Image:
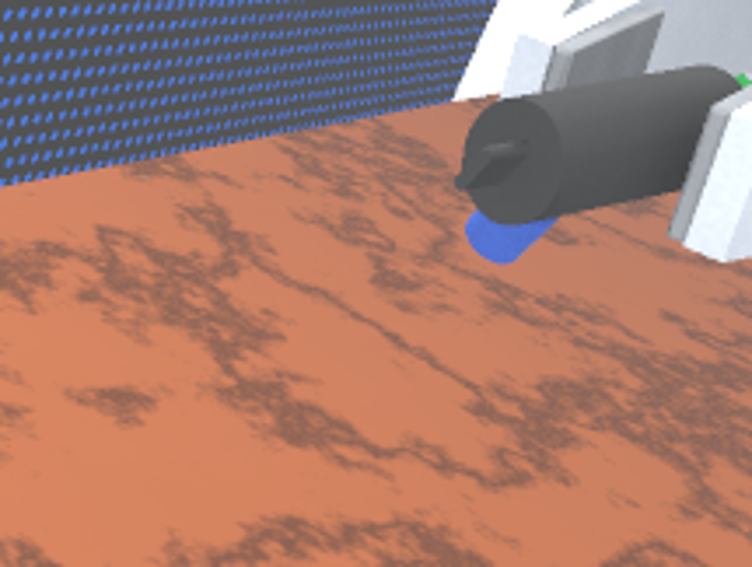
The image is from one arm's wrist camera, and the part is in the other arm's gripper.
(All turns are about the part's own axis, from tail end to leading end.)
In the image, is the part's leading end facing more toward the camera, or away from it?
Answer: toward
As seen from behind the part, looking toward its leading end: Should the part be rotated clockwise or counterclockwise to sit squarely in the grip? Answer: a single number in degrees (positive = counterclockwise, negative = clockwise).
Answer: -28
